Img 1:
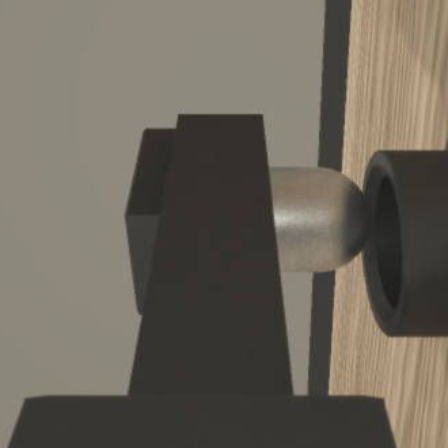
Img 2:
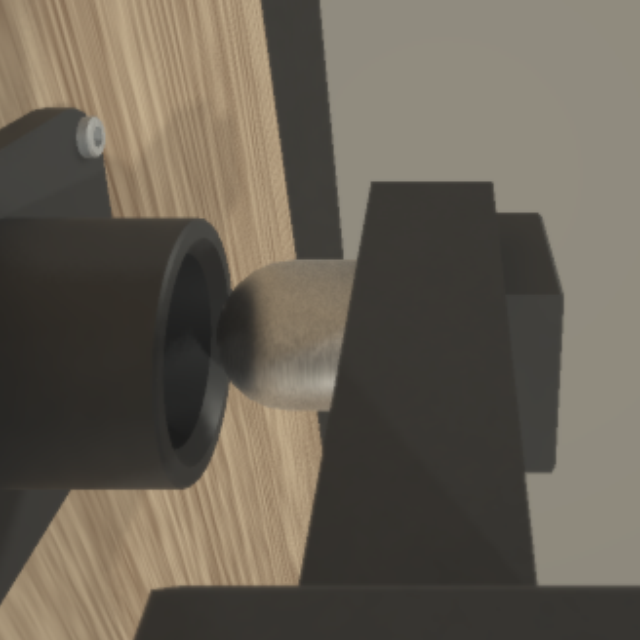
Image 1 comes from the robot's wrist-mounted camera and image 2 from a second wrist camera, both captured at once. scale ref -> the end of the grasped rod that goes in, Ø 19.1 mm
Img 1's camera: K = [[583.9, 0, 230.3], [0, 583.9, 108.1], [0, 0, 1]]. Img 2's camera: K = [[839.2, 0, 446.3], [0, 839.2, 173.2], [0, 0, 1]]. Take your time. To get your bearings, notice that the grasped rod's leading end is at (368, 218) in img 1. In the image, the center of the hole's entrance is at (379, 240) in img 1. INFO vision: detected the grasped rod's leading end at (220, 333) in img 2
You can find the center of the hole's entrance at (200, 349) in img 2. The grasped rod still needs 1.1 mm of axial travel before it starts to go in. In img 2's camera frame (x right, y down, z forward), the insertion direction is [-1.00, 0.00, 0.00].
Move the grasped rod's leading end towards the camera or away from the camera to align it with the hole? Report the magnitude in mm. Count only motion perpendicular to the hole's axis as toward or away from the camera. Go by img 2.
Towards, 4.5 mm

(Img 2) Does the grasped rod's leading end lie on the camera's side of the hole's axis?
No
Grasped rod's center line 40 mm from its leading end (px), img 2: (530, 333)
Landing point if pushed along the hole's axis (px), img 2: (211, 333)
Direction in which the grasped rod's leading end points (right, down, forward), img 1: [1.00, 0.00, 0.00]

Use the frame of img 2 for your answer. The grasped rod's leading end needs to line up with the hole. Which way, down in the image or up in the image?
Down

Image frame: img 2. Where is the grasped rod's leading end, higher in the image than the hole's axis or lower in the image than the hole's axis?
Higher
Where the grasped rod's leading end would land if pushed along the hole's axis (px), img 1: (374, 218)
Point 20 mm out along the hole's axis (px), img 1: (267, 240)
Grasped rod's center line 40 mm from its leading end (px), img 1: (152, 218)
